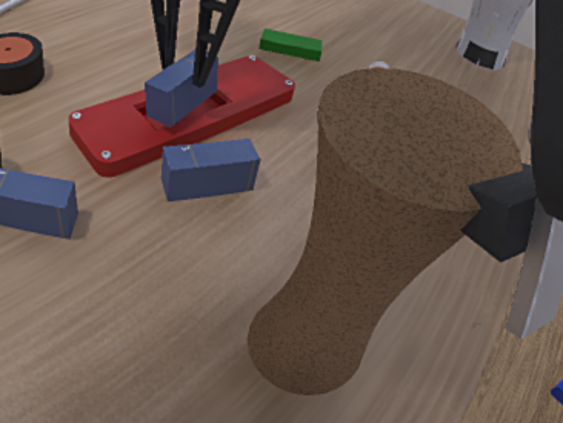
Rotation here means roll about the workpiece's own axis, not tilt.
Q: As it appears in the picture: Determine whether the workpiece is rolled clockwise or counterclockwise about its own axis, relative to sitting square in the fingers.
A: Counterclockwise
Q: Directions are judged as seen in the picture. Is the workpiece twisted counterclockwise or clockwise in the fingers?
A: Counterclockwise
